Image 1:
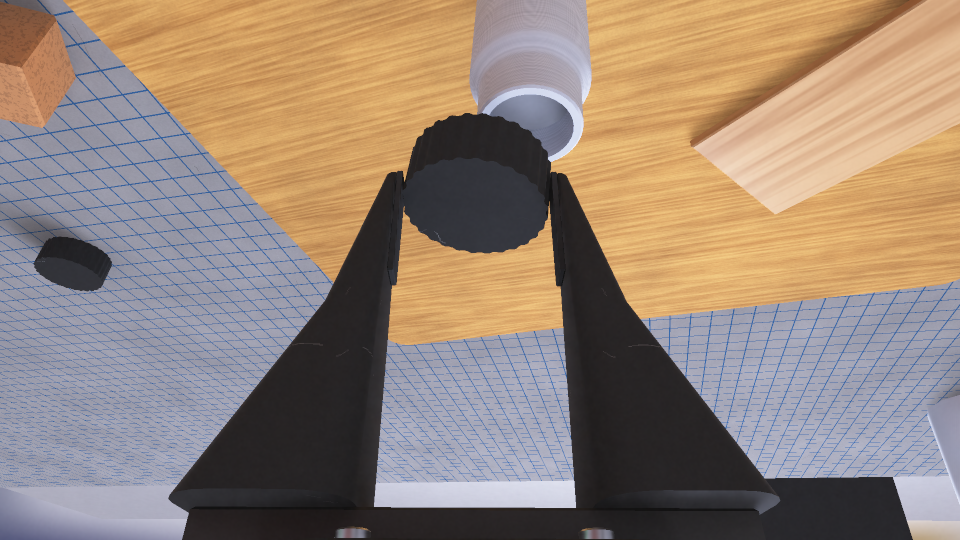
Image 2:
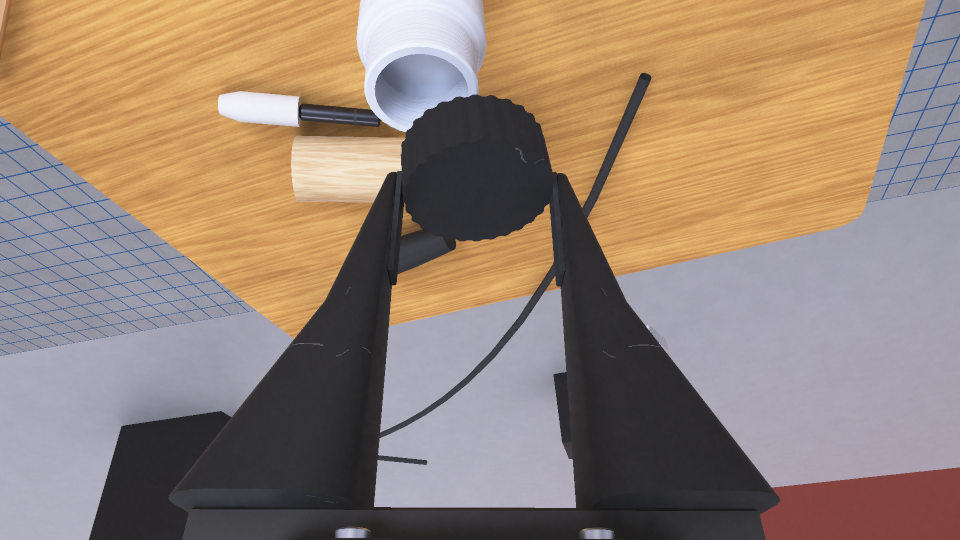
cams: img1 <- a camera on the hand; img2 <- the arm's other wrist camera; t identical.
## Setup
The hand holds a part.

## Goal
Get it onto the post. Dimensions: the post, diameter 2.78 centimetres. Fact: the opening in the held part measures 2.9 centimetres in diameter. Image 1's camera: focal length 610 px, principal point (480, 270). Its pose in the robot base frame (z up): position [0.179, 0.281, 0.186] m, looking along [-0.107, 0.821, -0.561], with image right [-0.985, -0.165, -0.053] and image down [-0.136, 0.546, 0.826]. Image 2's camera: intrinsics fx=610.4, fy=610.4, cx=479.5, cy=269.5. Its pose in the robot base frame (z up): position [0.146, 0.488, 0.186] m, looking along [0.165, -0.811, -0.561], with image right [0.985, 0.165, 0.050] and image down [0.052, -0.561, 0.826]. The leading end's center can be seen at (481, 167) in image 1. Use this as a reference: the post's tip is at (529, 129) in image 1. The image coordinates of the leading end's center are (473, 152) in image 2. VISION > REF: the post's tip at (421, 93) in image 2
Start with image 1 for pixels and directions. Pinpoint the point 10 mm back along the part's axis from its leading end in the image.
(476, 198)
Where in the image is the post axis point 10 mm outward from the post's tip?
(529, 157)
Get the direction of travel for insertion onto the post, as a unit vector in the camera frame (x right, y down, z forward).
[0.05, -0.83, 0.56]
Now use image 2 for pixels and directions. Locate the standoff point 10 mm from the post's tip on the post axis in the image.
(421, 122)
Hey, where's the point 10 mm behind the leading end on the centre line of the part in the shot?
(477, 183)
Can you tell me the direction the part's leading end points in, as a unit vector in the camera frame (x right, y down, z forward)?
[-0.11, -0.82, 0.56]
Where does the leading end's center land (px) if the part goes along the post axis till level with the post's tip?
(470, 102)
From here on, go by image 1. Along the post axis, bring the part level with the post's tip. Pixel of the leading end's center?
(484, 118)
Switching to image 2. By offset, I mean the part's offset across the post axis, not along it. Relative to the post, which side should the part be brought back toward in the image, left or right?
Left
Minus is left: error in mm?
11.8 mm
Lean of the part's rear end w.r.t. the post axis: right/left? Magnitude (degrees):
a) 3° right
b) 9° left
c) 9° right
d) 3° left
a
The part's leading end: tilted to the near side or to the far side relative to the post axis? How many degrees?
0°
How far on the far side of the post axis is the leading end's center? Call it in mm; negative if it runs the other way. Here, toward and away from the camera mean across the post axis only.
3.0
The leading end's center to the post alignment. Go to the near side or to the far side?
near side
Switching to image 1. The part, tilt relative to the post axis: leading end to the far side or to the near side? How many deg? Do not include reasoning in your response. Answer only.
0°
